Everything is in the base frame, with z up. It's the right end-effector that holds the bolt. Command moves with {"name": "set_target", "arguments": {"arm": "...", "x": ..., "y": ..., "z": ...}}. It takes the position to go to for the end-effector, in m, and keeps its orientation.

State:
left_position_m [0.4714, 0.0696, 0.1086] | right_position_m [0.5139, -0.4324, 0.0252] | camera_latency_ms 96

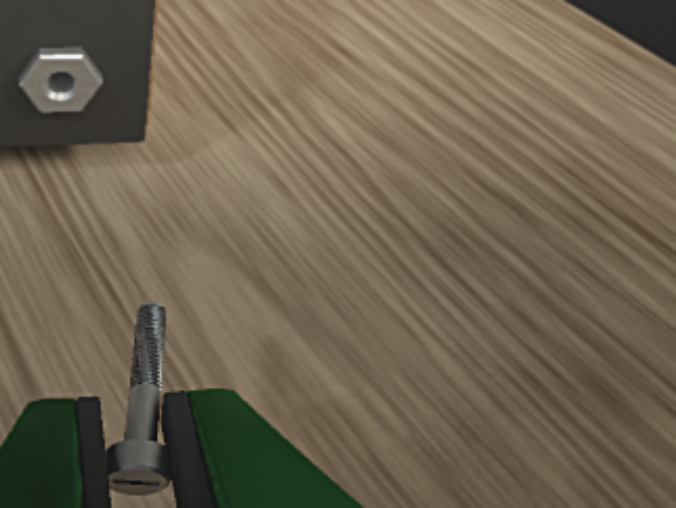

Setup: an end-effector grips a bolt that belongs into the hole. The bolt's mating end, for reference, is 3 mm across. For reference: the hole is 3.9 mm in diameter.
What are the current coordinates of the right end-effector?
[0.5139, -0.4324, 0.0252]
